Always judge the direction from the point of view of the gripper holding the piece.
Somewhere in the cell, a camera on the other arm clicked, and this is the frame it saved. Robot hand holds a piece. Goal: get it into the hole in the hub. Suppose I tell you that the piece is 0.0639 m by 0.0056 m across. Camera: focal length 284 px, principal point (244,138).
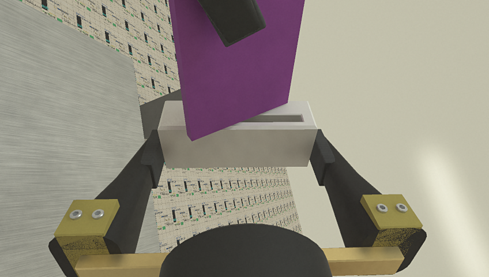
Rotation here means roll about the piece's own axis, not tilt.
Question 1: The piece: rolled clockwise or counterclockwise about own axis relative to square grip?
counterclockwise

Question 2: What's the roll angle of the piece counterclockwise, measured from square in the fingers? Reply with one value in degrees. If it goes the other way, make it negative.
31.4

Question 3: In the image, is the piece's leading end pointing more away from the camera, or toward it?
away
